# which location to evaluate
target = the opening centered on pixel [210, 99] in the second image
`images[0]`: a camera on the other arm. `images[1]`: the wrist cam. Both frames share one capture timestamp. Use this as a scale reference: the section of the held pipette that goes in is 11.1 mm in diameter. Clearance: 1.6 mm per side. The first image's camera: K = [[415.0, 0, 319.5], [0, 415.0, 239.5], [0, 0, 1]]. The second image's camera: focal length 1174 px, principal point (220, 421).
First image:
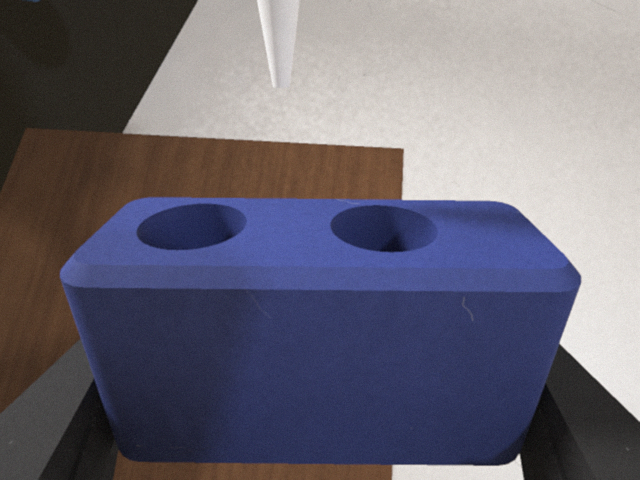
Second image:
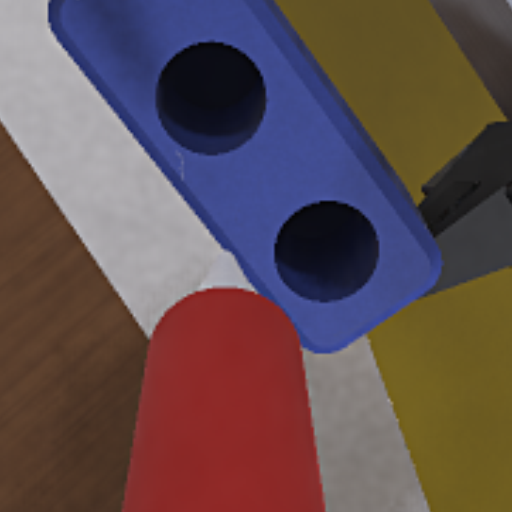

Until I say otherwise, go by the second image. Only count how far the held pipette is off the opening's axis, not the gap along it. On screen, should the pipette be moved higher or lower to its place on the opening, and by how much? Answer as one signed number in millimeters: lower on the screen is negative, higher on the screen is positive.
+16.0 mm

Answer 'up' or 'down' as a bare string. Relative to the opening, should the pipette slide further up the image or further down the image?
up

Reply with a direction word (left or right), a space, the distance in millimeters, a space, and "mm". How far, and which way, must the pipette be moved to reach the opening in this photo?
left 1.9 mm

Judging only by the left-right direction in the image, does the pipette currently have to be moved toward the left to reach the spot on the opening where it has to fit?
Yes
